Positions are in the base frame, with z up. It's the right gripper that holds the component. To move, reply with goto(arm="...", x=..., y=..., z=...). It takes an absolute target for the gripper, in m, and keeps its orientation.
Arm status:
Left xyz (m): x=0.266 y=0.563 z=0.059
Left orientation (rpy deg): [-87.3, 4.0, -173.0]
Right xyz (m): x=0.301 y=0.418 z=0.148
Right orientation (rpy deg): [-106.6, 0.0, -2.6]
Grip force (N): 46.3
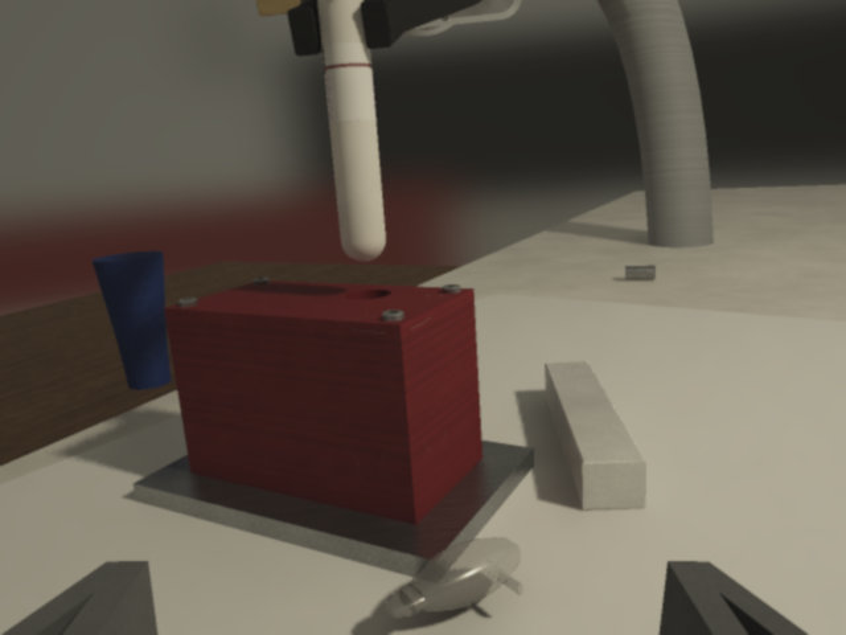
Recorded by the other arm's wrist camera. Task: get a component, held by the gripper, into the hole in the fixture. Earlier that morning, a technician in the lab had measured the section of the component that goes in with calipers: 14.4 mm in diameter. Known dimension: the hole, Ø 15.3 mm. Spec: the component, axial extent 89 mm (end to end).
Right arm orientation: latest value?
[-106.6, 0.0, -2.6]
